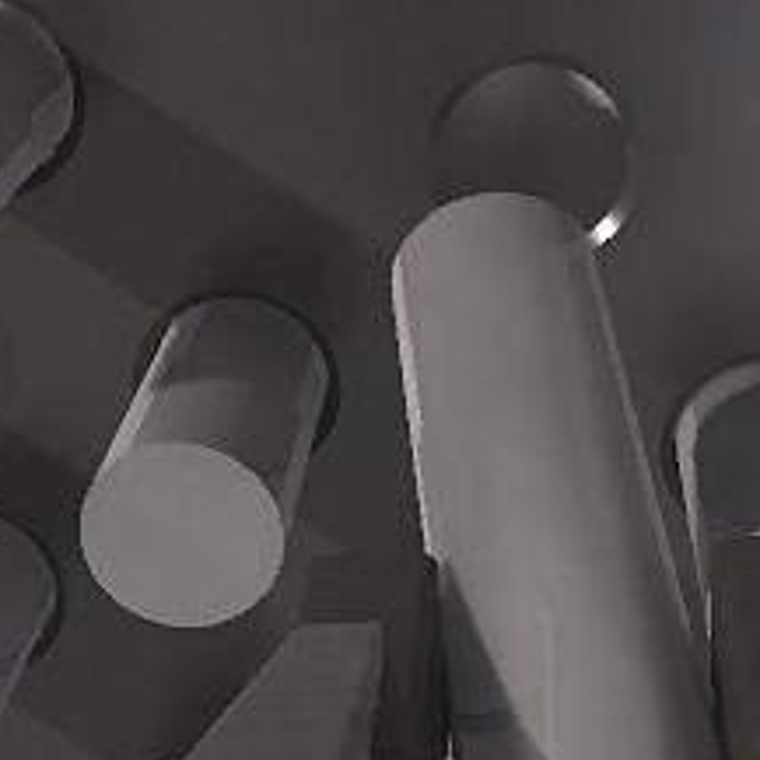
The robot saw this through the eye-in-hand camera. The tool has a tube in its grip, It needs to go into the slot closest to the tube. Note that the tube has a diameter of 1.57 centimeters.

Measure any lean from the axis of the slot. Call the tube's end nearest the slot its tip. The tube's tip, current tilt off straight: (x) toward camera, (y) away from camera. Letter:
x
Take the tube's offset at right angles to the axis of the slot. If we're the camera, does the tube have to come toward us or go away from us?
toward us
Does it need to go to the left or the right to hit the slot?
right
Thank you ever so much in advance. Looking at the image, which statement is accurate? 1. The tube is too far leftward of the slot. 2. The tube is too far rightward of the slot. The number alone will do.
1
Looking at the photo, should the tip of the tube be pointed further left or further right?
It should be pointed further right.
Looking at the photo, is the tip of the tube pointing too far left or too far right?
It's pointing too far left.
